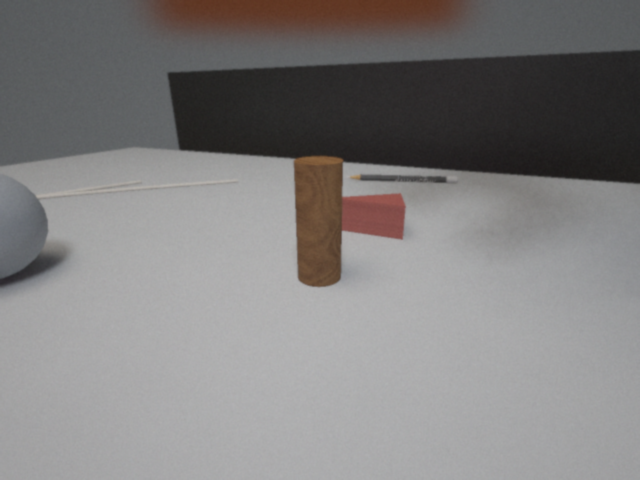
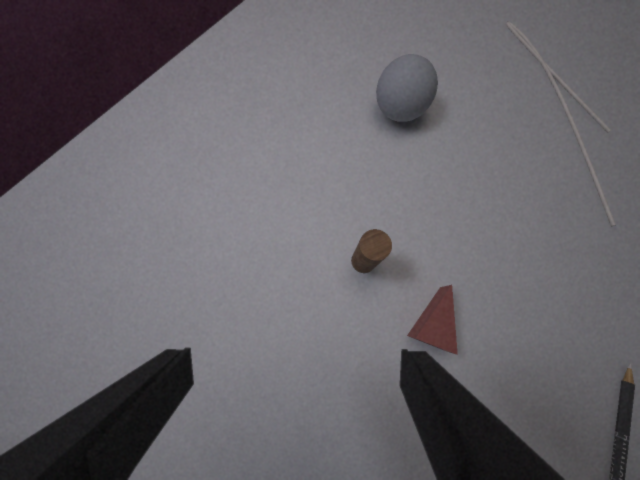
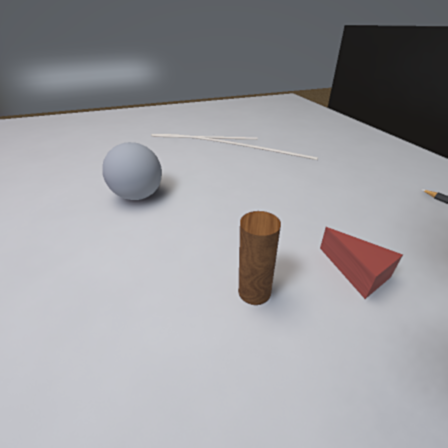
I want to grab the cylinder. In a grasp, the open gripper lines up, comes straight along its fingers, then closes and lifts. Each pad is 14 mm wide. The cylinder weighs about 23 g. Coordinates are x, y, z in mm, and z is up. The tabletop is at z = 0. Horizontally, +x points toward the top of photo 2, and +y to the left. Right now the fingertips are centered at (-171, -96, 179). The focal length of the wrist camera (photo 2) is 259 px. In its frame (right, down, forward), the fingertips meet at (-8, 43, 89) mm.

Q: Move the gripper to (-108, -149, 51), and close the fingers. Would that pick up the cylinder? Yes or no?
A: Yes

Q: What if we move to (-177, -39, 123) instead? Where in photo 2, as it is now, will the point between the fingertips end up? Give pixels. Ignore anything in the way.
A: (200, 357)

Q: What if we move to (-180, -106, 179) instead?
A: (324, 396)

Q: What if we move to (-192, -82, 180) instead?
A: (250, 436)

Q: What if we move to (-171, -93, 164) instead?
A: (290, 358)
